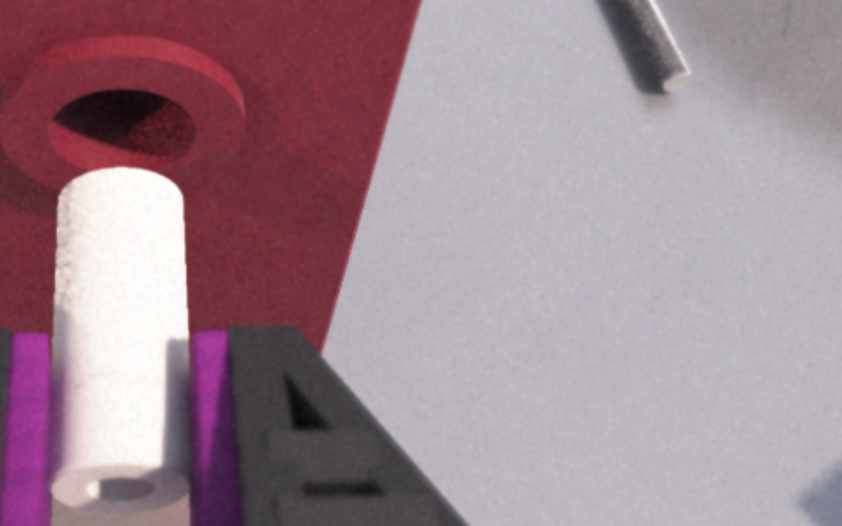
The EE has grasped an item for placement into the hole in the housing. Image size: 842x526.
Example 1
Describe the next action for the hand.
It's lined up and straight, so push it straight in.
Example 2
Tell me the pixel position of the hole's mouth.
(122, 133)
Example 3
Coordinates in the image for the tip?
(120, 203)
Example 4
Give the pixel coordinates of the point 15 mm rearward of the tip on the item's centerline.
(120, 418)
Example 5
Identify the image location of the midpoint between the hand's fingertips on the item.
(120, 379)
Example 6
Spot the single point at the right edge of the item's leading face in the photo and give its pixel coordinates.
(182, 202)
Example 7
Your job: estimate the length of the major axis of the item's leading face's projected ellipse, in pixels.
123 px
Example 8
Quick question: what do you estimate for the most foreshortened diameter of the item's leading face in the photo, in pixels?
67 px
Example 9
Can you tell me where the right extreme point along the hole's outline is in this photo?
(195, 133)
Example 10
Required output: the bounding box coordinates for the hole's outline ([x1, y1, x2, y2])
[49, 89, 195, 174]
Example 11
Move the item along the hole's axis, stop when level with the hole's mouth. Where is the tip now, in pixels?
(120, 135)
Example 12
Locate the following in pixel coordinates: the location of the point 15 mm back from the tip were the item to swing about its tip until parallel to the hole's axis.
(120, 418)
